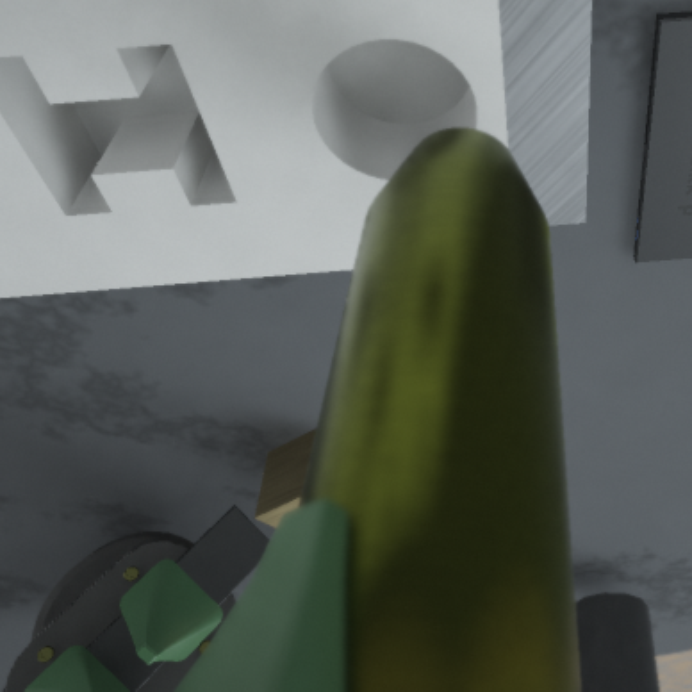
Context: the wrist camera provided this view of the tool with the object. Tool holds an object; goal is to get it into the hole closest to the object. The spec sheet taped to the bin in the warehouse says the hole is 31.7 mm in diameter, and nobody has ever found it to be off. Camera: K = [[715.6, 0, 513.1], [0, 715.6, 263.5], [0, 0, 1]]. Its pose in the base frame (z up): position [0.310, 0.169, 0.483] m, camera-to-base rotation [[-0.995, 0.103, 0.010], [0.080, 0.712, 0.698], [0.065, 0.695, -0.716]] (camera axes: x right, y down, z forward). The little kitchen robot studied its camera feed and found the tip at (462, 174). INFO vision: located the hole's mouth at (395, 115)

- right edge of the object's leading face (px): (517, 179)
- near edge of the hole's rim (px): (395, 39)
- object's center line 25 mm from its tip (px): (455, 266)
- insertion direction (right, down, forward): [-0.06, -0.70, 0.72]
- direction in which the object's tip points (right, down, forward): [-0.01, -0.68, 0.73]
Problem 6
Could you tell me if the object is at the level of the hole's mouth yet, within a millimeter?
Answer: no
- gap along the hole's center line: 12.6 mm
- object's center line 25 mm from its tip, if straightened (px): (464, 268)
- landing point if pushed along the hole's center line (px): (461, 136)
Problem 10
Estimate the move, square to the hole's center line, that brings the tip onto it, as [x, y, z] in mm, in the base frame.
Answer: [12.0, -6.4, 0.0]
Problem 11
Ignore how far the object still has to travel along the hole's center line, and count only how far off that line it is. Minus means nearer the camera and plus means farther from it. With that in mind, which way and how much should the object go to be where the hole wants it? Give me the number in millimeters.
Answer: -3.9 mm
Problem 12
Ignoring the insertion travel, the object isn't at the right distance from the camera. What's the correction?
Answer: Bring it closer to the camera.
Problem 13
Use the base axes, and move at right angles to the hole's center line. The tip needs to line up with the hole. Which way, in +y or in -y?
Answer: -y
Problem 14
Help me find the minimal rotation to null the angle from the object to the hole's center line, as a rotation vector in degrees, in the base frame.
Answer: [-1, -3, 0]
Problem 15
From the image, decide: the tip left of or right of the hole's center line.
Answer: right
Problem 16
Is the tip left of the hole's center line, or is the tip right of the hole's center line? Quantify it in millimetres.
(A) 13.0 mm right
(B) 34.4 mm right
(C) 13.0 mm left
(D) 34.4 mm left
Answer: A
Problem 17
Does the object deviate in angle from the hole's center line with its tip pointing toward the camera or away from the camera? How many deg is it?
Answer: 1 deg away
